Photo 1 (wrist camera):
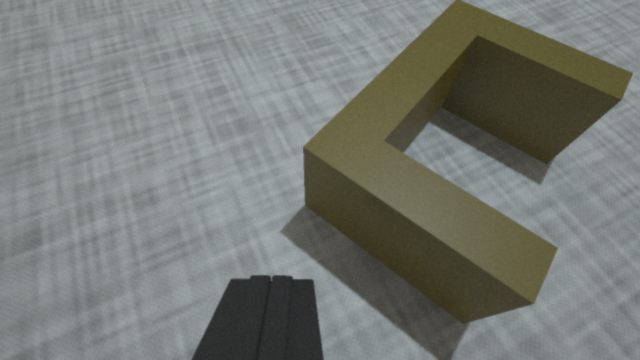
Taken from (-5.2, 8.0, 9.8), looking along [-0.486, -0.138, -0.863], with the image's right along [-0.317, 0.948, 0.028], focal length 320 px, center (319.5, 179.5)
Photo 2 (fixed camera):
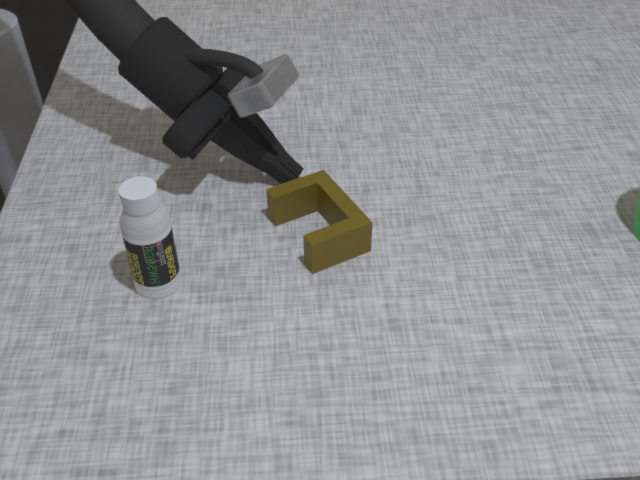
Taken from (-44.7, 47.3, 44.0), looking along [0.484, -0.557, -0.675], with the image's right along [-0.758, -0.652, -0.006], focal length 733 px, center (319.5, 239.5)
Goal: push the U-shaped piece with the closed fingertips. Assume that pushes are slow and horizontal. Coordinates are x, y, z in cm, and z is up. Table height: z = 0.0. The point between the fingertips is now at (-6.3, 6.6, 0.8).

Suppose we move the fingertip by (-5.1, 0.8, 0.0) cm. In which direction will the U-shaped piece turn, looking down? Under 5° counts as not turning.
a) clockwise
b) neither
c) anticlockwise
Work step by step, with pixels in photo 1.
The push goes from (272, 301) to (353, 158).
In photo 1, it goes mostly up.
The center of mass is at (439, 131). Projected to the push's height, it's at (431, 147).
The push's line passes left of the center of mass.
Pushing up, left of the center of mass, turns it clockwise.
Answer: a
